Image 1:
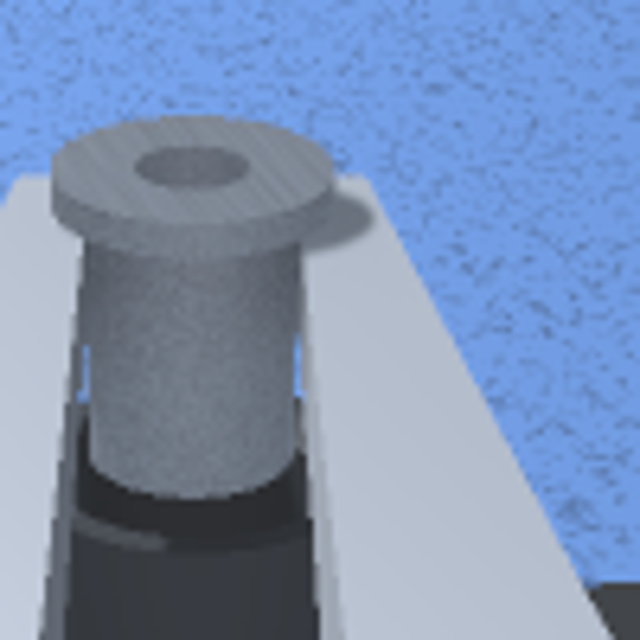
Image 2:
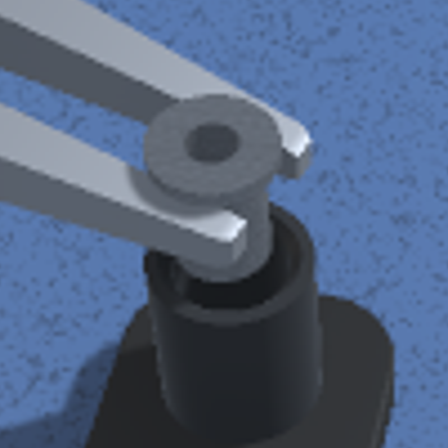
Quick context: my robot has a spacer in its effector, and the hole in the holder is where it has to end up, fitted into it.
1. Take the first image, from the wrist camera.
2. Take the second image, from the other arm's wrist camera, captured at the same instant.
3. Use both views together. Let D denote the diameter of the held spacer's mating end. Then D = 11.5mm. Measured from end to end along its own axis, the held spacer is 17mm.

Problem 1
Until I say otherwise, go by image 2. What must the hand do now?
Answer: It's lined up and straight, so slide it straight in.
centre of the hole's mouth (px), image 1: (197, 463)
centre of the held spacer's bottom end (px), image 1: (191, 448)
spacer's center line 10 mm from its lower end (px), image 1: (191, 284)
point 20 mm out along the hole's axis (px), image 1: (198, 132)
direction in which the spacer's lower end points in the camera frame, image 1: [-0.01, 0.95, 0.30]
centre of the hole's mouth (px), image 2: (229, 258)
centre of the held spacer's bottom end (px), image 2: (222, 245)
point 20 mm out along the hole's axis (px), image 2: (217, 137)
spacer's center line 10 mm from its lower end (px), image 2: (216, 186)
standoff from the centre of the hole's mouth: 1 mm
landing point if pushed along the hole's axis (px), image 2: (223, 253)
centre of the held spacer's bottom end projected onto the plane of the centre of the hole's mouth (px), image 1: (190, 471)

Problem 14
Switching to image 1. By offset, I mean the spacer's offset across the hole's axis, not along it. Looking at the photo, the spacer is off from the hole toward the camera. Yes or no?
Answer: Yes

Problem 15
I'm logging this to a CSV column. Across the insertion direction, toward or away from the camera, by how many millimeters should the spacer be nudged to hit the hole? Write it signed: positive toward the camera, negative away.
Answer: -1
